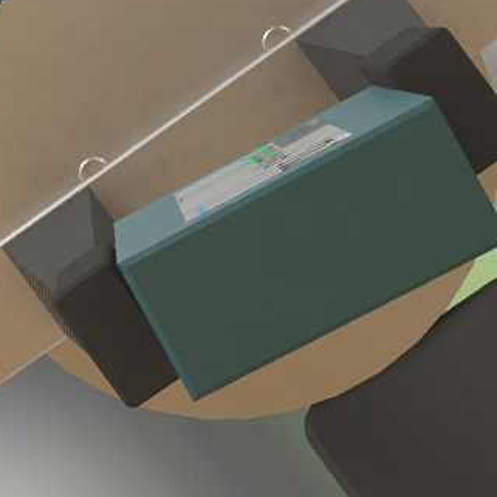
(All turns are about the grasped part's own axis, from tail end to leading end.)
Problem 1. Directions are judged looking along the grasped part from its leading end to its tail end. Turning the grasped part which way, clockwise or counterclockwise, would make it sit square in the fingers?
counterclockwise
